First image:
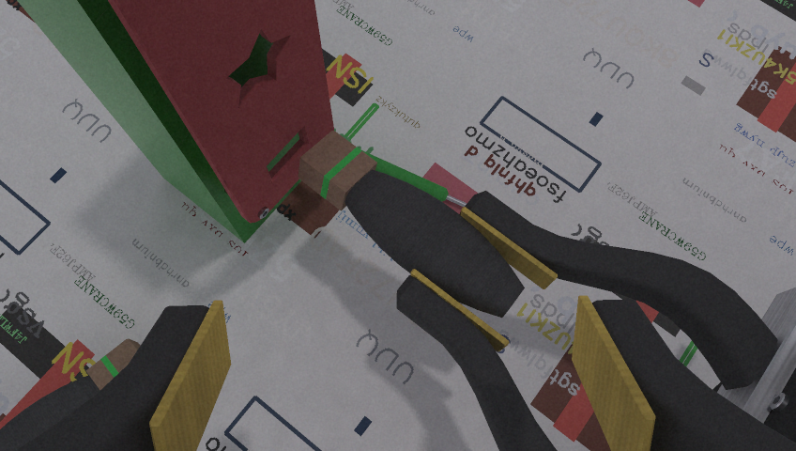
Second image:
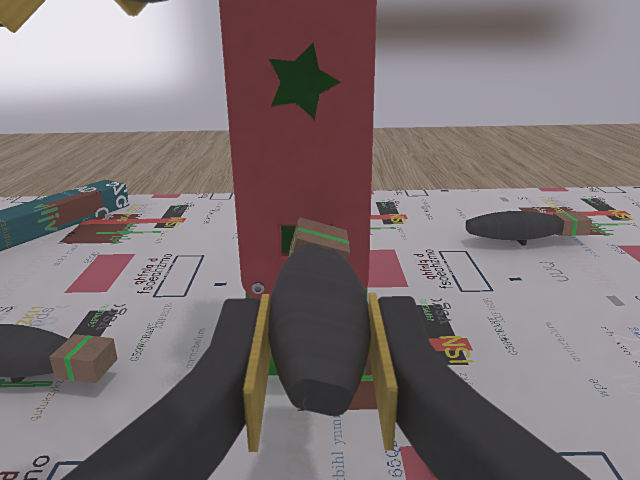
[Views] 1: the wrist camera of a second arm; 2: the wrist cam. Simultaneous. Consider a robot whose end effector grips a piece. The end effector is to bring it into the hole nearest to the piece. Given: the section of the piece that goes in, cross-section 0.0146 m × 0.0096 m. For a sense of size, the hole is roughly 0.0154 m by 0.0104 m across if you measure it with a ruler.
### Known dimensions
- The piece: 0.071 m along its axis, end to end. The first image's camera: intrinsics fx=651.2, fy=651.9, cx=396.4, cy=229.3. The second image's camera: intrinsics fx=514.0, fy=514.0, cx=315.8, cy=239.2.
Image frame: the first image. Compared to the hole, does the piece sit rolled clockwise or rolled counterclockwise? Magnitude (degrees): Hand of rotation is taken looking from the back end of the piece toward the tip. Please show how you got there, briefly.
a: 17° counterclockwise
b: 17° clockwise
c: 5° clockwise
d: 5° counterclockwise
Across its tip, its midline runs from [299, 166] to [330, 140]
Matched to the hole, that would run from [299, 170] to [330, 136]
So it's rolled about 17° clockwise
Answer: b
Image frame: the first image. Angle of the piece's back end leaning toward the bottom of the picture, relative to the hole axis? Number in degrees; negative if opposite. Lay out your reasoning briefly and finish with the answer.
Tip at [314, 153]
50 mm back along its center line: [451, 256]
If it were straight, that would be at [451, 256]
The difference has a component of 0.0 px toward the bottom of the picture
At about 3.59 px/mm, that's 0.0 / 3.59 = 0.0 mm
Its back end leans asin(0.0 / 50) = 0° that way
Answer: 0
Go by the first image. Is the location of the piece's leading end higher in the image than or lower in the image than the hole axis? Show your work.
Tip at [314, 153], hole at [288, 154]
Gap along the axis ≈ 7.7 mm
Pushed straight in, it lands at [295, 138]
Its miss has a component of 17.2 px toward the top of the picture
Scale that way ≈ 3.37 px/mm
Offset = 17.2 / 3.37 = 5.1 mm
Answer: higher
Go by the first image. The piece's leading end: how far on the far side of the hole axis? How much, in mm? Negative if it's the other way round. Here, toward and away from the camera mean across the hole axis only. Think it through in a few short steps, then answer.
The first image: tip at [314, 153], hole at [288, 154]
The second image: tip at [318, 237], hole at [305, 241]
Let g be the gap along the axis, d the offset away from the first image's camera, and s the offset downward in the first image
s ≈ -5.1 mm
In the first image it looks 5.9 mm out along the axis: 0.93 g + 0.37 d + 0.01 s = 5.9
In the second image it looks -1.5 mm out along the axis: 0.39 g + 0.87 d + 0.3 s = -1.5
Solving: g = 7.8 mm, d = -3.4 mm
Answer: -3.4
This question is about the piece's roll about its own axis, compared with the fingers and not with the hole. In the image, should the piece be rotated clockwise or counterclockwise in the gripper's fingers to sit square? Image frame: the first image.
counterclockwise
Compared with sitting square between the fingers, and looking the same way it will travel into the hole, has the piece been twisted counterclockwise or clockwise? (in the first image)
clockwise
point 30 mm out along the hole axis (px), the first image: [365, 213]
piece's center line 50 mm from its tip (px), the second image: [319, 329]
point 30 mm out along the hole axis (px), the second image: [303, 286]
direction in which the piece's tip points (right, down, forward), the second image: [0.00, -0.39, 0.92]
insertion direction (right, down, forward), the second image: [0.00, -0.39, 0.92]
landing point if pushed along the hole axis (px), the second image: [318, 227]
